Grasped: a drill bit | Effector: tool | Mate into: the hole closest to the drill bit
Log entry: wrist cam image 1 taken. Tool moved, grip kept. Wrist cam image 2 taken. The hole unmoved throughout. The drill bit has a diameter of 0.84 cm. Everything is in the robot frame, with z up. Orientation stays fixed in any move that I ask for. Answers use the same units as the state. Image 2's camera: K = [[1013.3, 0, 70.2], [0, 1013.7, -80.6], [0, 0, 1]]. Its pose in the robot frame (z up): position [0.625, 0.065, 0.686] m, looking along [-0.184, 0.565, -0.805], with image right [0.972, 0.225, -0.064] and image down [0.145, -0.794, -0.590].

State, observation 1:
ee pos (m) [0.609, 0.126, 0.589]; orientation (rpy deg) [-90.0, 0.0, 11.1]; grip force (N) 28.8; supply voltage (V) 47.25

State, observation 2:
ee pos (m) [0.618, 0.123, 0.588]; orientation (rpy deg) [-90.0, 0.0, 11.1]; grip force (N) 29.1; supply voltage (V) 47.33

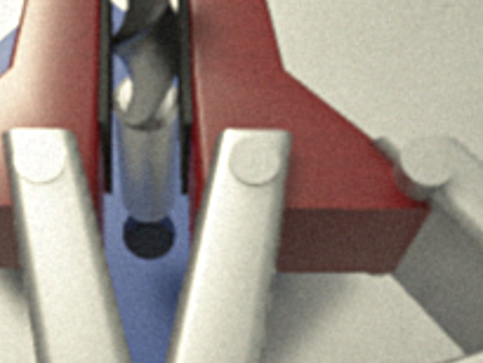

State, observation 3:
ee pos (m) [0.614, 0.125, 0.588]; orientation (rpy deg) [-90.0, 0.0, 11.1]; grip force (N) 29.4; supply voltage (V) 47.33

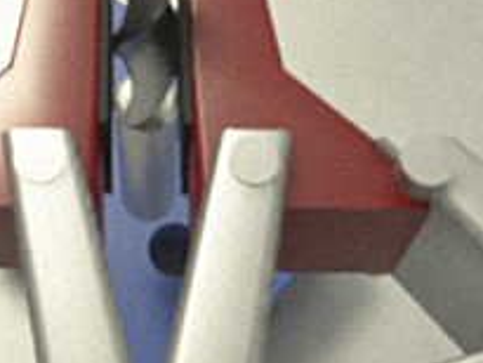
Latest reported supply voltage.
47.33 V
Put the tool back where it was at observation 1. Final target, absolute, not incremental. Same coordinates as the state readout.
[0.609, 0.126, 0.589]
